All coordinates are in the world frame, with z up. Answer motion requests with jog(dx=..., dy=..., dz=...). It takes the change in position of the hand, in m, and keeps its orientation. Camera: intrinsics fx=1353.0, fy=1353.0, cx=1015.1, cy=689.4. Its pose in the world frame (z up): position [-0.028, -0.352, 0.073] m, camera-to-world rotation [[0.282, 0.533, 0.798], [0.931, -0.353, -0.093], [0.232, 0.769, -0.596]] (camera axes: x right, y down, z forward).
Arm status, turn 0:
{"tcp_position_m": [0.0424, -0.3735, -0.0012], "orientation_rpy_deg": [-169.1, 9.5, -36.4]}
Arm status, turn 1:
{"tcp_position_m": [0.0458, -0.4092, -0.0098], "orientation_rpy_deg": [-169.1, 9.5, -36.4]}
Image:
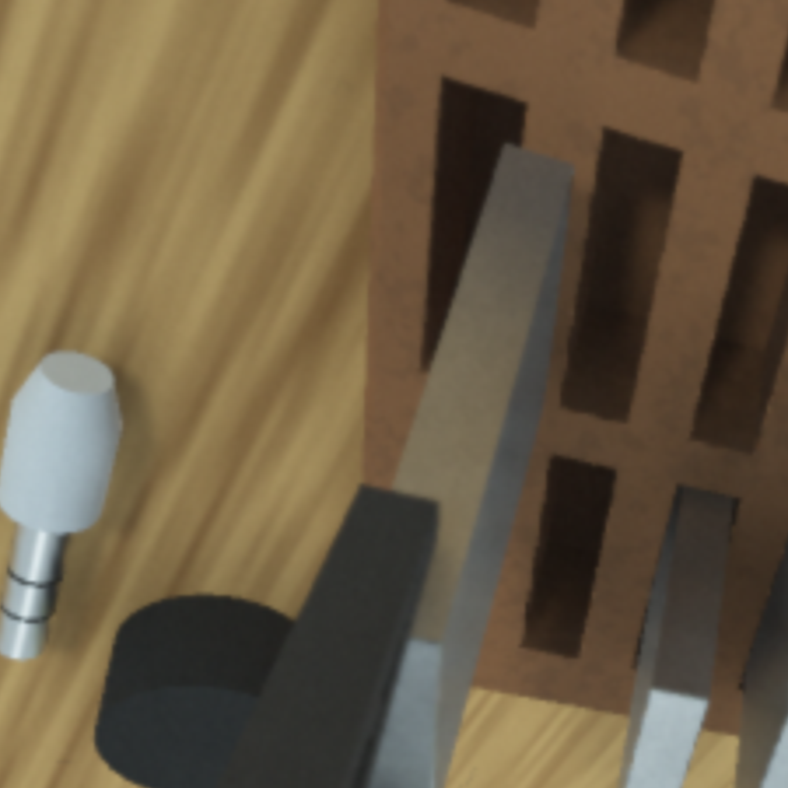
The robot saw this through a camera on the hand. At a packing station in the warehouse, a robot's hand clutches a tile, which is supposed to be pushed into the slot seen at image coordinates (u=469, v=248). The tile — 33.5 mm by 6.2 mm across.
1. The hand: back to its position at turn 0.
jog(dx=-0.0034, dy=0.0357, dz=0.0086)
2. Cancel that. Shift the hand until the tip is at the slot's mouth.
jog(dx=-0.0027, dy=-0.0047, dz=-0.0060)
